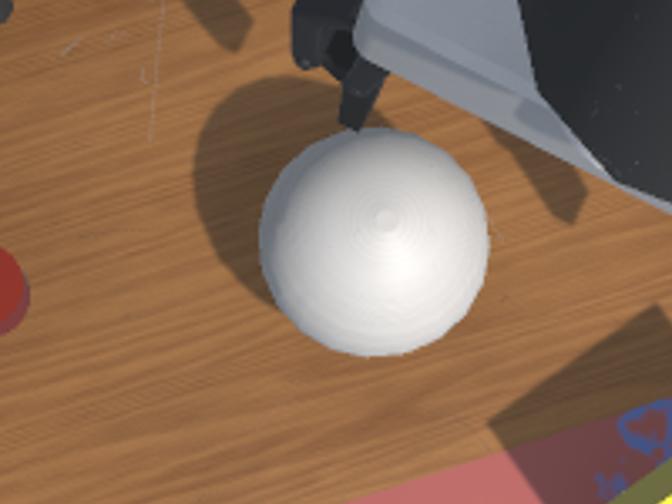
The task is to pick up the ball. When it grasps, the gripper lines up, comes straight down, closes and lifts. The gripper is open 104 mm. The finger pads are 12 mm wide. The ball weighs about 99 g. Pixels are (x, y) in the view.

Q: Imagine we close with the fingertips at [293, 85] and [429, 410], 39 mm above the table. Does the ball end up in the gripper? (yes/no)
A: yes
